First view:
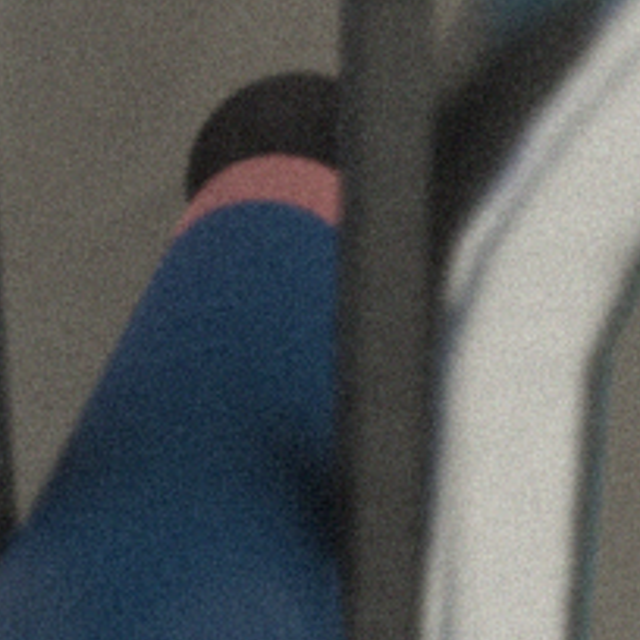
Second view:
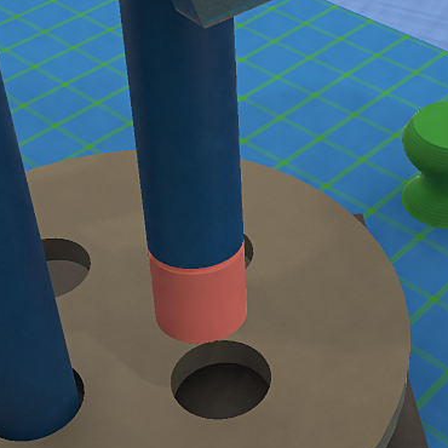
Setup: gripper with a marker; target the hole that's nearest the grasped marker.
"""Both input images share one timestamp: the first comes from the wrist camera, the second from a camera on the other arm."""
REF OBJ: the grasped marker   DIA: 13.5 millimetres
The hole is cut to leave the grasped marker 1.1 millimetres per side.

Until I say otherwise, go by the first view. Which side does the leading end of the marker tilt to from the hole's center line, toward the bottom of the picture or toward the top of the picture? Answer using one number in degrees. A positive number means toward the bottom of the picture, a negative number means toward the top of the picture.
1

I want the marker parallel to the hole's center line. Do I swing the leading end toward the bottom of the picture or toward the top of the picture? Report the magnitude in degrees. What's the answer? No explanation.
1 deg up

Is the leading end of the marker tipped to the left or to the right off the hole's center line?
right

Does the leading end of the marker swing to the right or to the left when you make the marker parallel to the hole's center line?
left

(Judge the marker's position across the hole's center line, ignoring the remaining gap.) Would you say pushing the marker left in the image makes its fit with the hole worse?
Yes

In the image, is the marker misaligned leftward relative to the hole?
Yes

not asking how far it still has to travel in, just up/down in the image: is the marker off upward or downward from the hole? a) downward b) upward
a

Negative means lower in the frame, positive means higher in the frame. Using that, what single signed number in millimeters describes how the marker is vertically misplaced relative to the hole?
-1.9 mm
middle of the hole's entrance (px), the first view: [299, 185]
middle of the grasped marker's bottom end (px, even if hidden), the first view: [280, 257]
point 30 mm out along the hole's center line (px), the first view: [314, 296]
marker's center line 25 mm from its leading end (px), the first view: [247, 353]
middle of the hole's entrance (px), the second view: [220, 378]
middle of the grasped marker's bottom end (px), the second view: [201, 317]
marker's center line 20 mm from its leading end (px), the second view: [192, 206]
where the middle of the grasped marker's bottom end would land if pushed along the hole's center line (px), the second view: [207, 372]
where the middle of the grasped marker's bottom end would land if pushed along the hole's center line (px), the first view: [276, 212]

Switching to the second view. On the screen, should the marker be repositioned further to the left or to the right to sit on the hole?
It should be repositioned further to the right.

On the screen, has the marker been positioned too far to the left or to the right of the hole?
It has been positioned too far to the left.

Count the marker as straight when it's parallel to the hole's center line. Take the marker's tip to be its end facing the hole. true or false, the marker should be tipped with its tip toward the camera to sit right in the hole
false

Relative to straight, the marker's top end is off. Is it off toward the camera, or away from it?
away

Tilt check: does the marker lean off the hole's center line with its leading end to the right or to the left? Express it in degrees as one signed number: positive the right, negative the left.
-1
